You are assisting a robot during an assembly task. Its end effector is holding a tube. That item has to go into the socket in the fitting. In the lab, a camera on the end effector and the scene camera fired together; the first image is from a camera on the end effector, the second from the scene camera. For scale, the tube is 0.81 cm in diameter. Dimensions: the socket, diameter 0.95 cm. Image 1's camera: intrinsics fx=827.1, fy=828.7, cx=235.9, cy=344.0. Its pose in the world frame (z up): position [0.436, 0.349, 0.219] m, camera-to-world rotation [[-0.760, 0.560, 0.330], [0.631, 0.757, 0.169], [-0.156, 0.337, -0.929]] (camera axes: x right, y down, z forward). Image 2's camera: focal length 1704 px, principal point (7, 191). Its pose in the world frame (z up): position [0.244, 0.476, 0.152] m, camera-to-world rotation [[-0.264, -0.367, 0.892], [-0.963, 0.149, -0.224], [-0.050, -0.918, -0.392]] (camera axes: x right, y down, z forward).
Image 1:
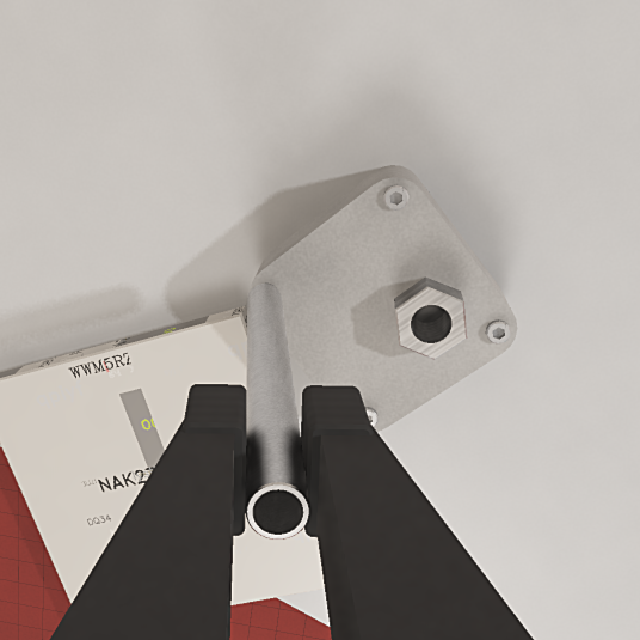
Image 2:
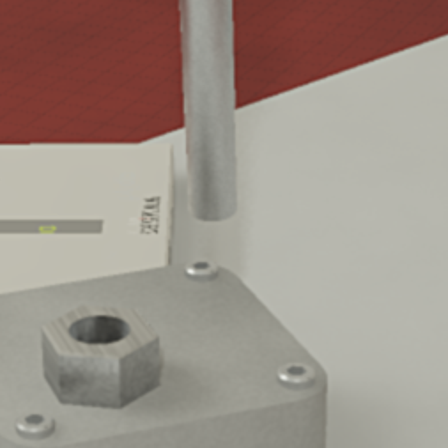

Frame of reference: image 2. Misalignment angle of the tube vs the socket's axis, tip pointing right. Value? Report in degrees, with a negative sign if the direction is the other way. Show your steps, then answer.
Tip at (212, 208)
30 mm back along its center line: (207, 49)
If it were straight, that would be at (212, 39)
The difference has a component of 5.9 px left
At about 6.27 px/mm, that's 5.9 / 6.27 = 0.9 mm
Its rear end leans asin(0.9 / 30) = 2° that way, so its tip points right
Final answer: 2

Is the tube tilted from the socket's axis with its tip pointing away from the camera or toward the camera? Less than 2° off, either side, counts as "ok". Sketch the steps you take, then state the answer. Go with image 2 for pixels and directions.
If it were straight, the tube would be seen about 66° from end-on
It's seen about 58° from end-on
Its rear end leans 66 - 58 = 8° toward the camera, so its tip points away from the camera
Final answer: Away

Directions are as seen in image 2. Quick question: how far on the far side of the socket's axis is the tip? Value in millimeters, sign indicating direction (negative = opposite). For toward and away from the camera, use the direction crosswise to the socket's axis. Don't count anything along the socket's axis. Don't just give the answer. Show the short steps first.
Image 2: tip at (212, 208), socket at (99, 329)
Image 1: tip at (264, 300), socket at (431, 324)
Let g be the gap along the axis, d the offset away from image 2's camera, and s the offset to the right in image 2
s ≈ 18.4 mm
In image 2 it looks 19.8 mm out along the axis: 0.88 g + 0.47 d - 0.02 s = 19.8
In image 1 it looks -36.2 mm across the axis (right is positive): -1.0 d - 0.09 s = -36.2
Solving: g = 4.5 mm, d = 34.5 mm
Final answer: 34.5

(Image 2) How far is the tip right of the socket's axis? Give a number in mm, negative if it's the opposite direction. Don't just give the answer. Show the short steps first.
Tip at (212, 208), socket at (99, 329)
Gap along the axis ≈ 4.4 mm
Pushed straight in, it lands at (213, 232)
Its miss has a component of 114.9 px right
Scale that way ≈ 6.25 px/mm
Offset = 114.9 / 6.25 = 18.4 mm
Final answer: 18.4
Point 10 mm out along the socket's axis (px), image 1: (434, 338)
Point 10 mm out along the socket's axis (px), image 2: (97, 270)
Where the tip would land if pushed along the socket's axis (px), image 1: (266, 295)

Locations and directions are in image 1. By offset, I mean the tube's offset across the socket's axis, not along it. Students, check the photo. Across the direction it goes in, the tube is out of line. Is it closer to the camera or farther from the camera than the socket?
Closer

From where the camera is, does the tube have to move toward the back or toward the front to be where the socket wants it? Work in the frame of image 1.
back

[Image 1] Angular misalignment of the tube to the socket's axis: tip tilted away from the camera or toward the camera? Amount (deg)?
Away, 1°
